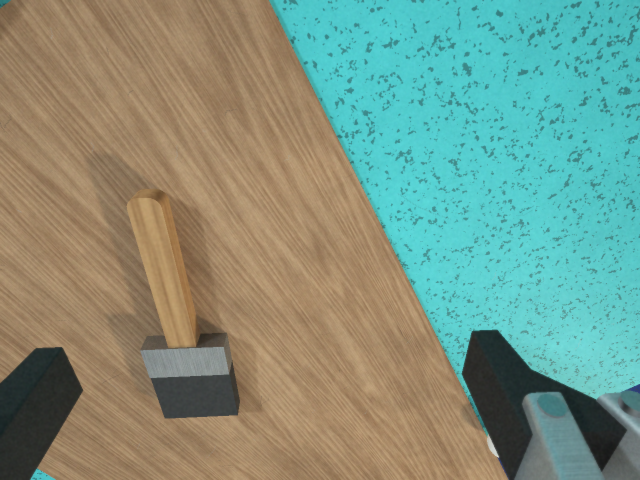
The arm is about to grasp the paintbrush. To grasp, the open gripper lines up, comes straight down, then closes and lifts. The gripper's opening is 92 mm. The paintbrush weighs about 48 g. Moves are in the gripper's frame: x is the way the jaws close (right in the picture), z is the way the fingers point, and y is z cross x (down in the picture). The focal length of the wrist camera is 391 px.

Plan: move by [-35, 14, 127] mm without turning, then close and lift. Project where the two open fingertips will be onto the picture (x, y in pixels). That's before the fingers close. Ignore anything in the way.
[137, 202] and [310, 196]

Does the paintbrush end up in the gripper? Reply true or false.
false

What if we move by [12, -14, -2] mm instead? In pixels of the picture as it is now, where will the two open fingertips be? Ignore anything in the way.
[103, 330] and [536, 313]

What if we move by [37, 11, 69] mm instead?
[264, 248] and [490, 240]
